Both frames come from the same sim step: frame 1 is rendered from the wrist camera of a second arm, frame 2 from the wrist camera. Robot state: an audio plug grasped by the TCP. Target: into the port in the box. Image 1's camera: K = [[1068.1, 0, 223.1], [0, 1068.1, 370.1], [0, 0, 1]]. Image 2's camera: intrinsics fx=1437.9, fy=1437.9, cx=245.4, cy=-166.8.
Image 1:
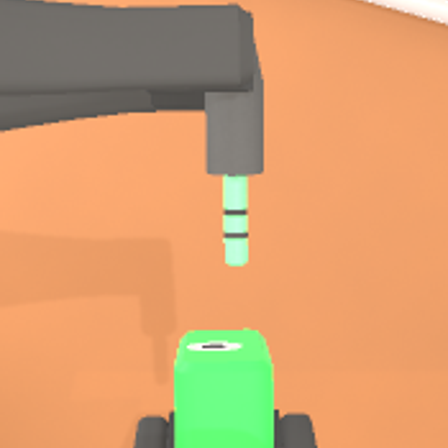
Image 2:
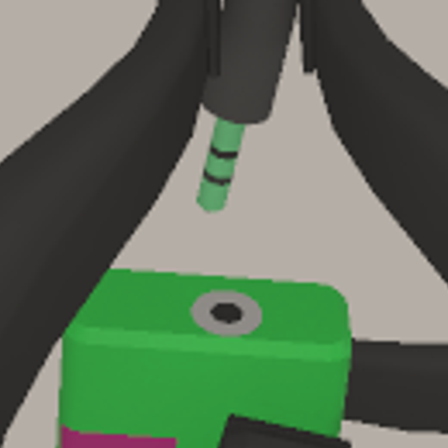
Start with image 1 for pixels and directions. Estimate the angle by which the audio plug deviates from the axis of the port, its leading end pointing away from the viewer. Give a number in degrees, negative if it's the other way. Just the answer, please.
7.6

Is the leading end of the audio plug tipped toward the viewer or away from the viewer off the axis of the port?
Away

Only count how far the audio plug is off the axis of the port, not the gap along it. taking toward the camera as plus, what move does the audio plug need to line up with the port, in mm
+3.2 mm

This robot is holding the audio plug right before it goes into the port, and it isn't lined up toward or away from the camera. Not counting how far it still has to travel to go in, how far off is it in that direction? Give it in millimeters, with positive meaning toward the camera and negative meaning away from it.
-3.2 mm

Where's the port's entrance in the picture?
[214, 346]

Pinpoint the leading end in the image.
[236, 264]

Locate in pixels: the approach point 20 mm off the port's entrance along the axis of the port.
[211, 213]

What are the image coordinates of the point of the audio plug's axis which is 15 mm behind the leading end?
[235, 165]

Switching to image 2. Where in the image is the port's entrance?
[227, 313]

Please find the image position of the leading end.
[209, 206]

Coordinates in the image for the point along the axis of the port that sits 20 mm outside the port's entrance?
[241, 168]

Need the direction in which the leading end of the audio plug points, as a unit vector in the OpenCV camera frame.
[-0.22, 0.92, 0.31]

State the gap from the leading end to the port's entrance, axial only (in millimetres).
12.2

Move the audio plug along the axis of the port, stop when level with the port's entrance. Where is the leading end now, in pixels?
[201, 291]

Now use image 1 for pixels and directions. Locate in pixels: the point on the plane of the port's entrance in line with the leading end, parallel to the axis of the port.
[237, 343]

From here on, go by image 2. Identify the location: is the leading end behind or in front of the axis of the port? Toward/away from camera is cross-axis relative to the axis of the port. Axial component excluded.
Behind

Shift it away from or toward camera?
Toward

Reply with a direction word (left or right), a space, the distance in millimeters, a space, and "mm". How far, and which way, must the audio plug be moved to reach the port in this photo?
right 3.3 mm

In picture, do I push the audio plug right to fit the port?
Yes
